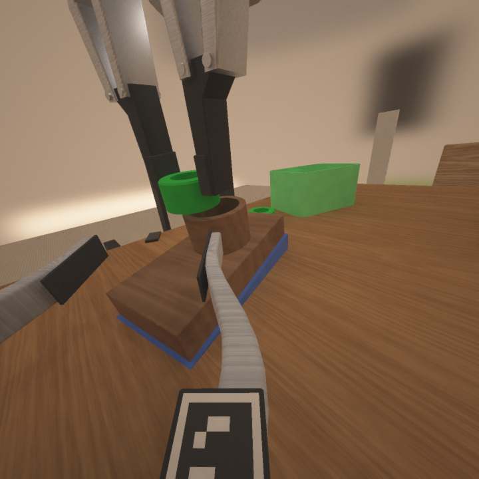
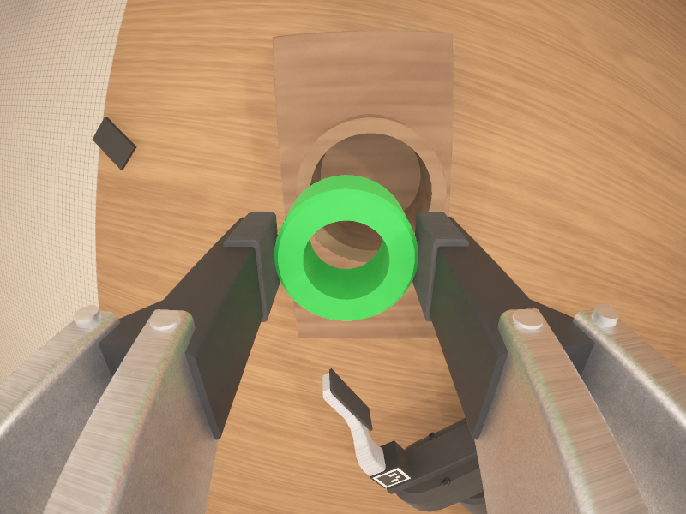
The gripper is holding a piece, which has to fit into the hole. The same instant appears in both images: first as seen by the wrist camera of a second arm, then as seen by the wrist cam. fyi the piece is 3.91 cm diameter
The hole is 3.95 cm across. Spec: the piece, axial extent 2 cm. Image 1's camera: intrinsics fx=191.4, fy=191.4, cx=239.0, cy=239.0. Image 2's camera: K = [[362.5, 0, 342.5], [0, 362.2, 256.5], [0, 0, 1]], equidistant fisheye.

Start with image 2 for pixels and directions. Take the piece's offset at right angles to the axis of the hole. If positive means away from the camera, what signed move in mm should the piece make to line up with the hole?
-12.5 mm

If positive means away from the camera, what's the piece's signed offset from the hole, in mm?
+12.5 mm

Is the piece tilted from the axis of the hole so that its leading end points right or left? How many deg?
left, 3 deg

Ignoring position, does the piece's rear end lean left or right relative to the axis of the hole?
right

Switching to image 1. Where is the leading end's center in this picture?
(193,203)

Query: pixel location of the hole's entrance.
(214,206)

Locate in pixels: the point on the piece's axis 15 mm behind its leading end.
(189,183)

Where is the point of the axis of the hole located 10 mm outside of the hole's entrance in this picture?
(211,193)

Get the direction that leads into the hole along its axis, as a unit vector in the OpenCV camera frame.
[0.16, 0.86, 0.49]

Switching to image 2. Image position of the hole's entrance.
(371,194)

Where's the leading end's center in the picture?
(346,235)

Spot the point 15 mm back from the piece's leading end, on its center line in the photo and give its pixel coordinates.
(346,254)

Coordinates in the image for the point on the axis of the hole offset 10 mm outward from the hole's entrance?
(371,203)

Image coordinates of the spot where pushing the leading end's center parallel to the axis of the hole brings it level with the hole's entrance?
(347,228)

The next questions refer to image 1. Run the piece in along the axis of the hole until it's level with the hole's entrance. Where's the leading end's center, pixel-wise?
(196,211)
